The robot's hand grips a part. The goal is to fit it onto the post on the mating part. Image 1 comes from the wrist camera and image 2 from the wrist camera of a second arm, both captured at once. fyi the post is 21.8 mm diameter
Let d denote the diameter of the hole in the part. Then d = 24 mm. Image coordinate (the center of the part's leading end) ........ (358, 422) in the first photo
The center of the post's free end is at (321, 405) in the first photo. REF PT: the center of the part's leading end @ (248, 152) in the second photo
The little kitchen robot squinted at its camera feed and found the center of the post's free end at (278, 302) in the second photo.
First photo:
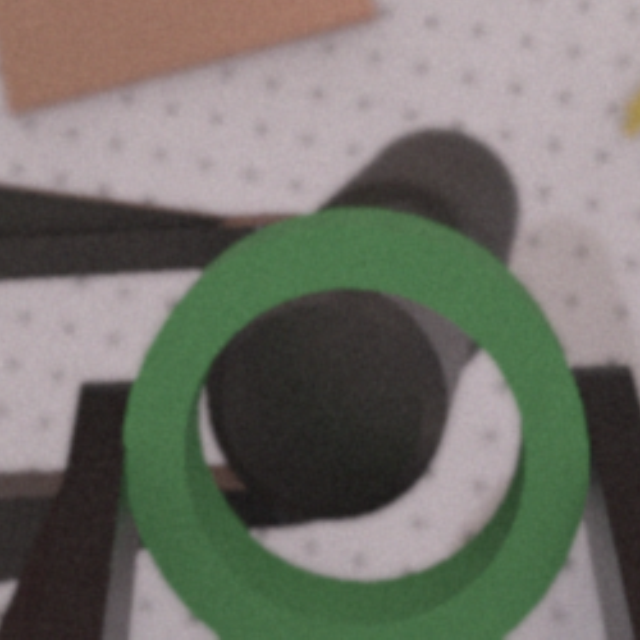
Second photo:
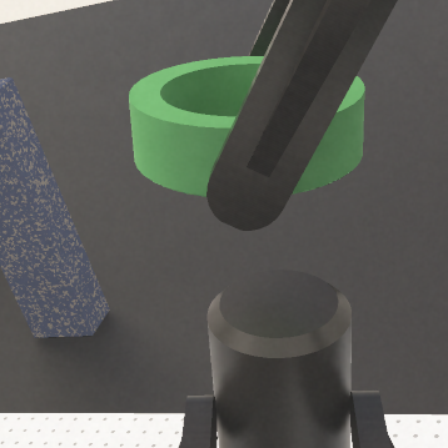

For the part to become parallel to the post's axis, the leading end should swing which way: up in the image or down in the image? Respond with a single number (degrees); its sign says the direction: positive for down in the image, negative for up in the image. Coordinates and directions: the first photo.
1

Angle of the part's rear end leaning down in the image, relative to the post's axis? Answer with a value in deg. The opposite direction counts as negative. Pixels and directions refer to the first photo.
1

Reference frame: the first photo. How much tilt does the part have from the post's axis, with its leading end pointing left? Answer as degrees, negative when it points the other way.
4

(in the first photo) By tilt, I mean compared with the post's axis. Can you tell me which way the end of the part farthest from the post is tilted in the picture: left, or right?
Right

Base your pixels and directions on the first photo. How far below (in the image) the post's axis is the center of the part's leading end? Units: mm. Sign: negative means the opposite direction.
-4.0

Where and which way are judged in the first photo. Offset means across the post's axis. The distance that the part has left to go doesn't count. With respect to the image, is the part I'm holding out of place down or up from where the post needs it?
up
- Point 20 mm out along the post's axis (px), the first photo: (287, 464)
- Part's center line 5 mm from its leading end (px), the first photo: (355, 440)
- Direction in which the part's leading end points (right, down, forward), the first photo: [0.12, -0.04, 0.99]
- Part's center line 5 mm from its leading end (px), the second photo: (247, 120)
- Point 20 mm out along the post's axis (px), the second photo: (273, 184)
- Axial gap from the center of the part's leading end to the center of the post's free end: 22.1 mm
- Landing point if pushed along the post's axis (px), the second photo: (255, 280)
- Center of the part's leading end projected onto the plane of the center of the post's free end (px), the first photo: (387, 362)

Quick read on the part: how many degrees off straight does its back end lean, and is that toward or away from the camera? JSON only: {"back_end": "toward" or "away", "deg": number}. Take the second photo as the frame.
{"back_end": "away", "deg": 4}

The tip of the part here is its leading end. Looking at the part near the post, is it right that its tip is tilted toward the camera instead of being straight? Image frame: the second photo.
Yes

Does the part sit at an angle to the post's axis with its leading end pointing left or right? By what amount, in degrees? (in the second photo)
Left, 1°

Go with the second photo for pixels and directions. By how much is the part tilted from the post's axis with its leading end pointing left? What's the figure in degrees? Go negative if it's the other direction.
1
